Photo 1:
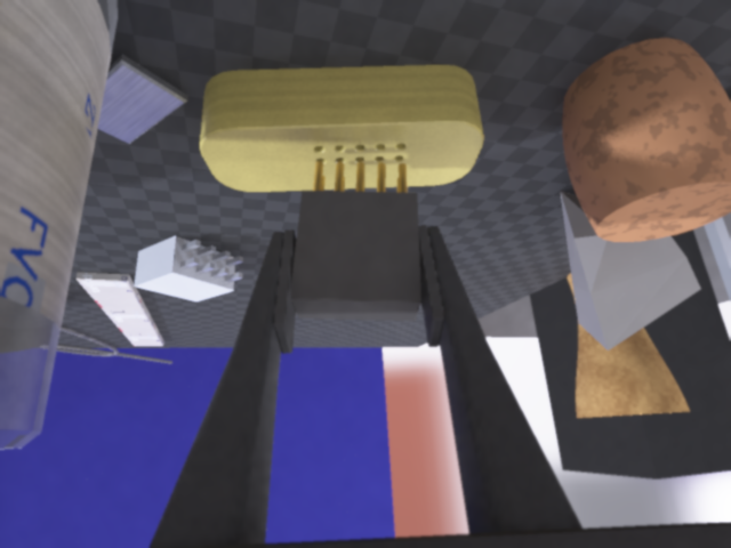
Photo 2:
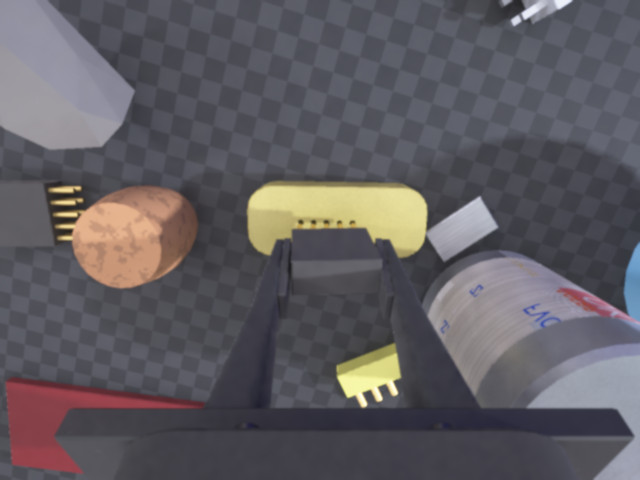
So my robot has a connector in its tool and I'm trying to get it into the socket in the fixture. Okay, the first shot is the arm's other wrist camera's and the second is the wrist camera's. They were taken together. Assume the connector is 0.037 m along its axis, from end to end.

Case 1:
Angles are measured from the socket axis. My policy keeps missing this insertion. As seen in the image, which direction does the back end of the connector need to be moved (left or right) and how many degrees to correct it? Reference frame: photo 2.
Left, 4 degrees
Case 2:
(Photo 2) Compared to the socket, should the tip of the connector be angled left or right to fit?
Right.
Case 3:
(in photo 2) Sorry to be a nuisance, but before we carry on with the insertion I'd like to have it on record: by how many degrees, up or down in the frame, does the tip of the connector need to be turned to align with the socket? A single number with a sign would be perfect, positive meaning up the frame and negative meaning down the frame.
-7°
